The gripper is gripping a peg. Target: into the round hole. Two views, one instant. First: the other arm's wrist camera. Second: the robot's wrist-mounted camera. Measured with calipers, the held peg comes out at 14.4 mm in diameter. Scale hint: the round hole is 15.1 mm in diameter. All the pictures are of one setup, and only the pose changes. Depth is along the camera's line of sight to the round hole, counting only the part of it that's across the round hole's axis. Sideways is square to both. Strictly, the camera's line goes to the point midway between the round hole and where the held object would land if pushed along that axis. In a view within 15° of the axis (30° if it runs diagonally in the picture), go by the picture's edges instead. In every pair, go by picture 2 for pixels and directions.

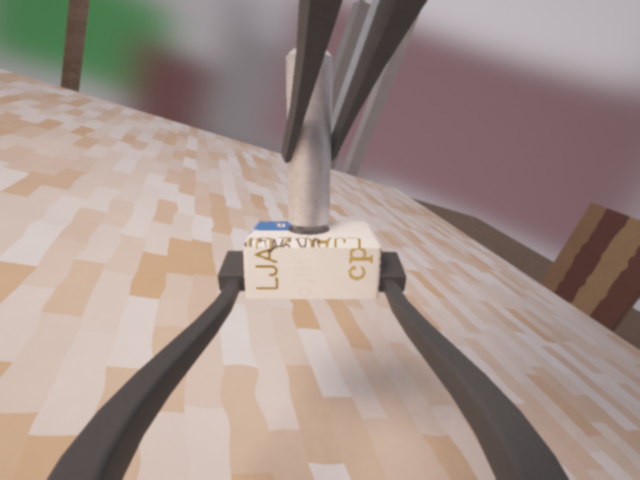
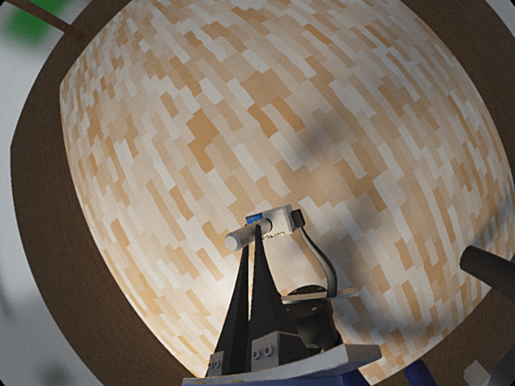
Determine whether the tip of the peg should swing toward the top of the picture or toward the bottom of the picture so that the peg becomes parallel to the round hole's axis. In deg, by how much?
0 deg

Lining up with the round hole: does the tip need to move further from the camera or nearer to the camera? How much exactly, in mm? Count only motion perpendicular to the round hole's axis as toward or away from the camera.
0.0 mm
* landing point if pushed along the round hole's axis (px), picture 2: (265, 225)

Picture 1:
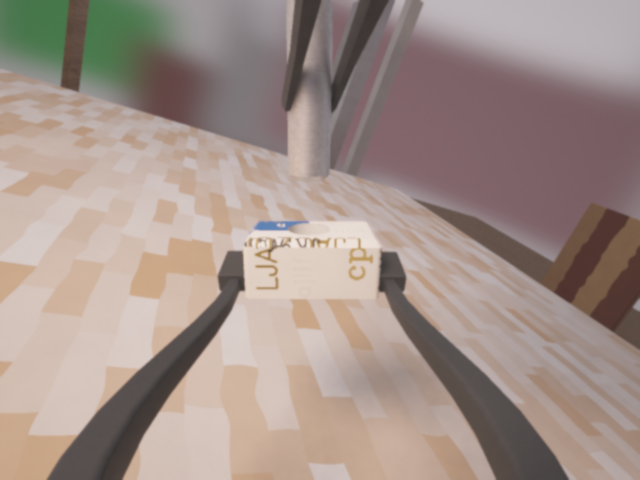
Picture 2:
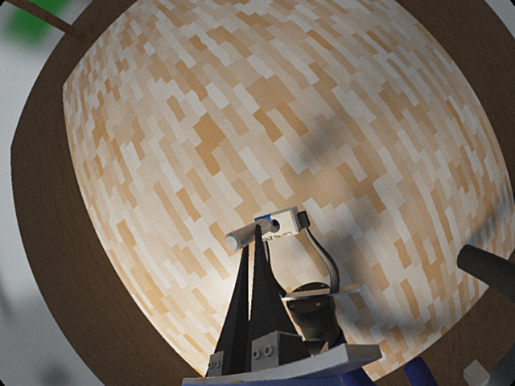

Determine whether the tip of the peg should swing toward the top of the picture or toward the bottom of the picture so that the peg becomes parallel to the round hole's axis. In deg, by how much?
0 deg
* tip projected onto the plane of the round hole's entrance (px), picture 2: (272, 221)
